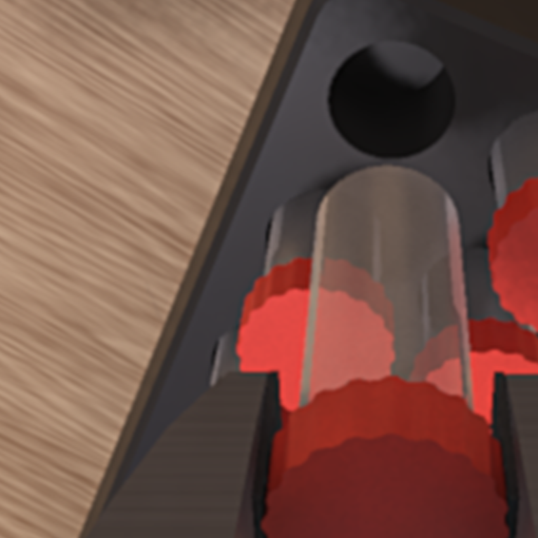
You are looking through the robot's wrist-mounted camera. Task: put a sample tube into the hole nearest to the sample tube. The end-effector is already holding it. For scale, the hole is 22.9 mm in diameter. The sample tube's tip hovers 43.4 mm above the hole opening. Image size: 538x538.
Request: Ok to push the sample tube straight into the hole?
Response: Yes. It's lined up and straight, so guide it straight in.
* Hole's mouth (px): [391, 102]
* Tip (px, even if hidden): [387, 225]
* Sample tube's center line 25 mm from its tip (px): [387, 321]
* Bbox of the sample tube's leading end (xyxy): [324, 169, 450, 279]
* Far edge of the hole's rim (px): [391, 159]
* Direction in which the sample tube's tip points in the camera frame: [-0.01, -0.56, 0.83]
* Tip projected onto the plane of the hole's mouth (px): [388, 102]
